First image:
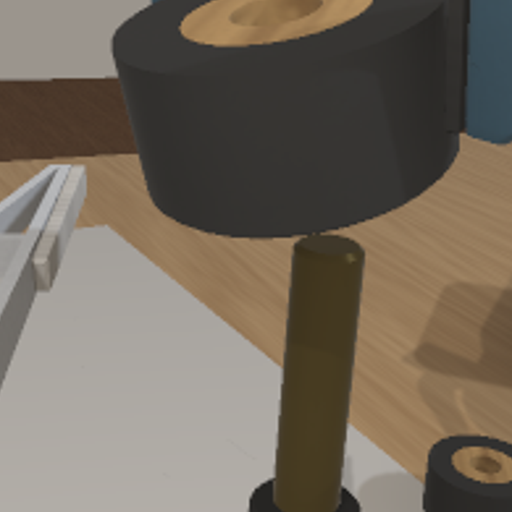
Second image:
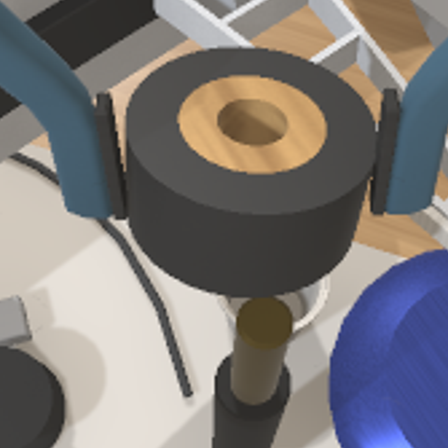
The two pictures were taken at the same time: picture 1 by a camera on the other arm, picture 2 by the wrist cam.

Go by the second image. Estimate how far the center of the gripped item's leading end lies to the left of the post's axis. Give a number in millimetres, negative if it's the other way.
6.2
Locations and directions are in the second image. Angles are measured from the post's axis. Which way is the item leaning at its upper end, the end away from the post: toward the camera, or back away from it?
Back away from it
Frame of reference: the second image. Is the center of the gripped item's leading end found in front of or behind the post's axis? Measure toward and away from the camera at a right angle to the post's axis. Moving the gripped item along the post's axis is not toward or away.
behind
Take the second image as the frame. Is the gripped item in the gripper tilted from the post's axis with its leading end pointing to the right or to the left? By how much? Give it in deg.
left, 1°
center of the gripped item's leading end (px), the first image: (301, 160)
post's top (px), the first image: (329, 244)
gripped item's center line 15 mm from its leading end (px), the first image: (280, 39)
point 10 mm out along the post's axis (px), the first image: (336, 172)
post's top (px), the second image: (265, 320)
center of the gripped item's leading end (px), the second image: (241, 209)
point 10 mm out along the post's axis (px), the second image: (269, 299)
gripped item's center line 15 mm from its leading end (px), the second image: (250, 139)
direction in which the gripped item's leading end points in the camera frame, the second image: [-0.09, 0.59, 0.80]
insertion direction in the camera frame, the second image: [-0.04, 0.33, 0.94]
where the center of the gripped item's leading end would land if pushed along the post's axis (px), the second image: (238, 247)
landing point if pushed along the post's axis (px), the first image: (292, 277)
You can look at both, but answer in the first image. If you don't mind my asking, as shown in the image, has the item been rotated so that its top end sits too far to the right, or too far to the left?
Its top end sits 13° too far to the left.
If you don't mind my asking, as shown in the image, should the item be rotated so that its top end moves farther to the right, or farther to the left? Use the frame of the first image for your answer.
Its top end should move 13° farther to the right.
